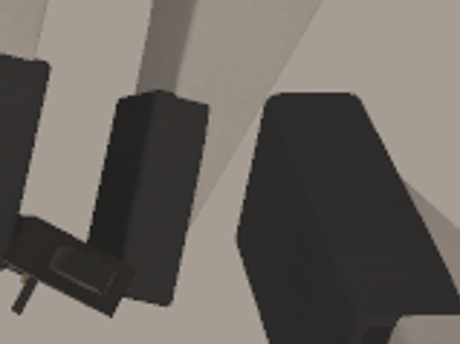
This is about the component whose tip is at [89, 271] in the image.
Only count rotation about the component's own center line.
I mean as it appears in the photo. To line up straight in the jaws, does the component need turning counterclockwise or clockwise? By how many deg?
15° counterclockwise
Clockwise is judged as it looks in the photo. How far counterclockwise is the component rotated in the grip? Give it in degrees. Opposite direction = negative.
-15
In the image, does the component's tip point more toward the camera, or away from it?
Toward
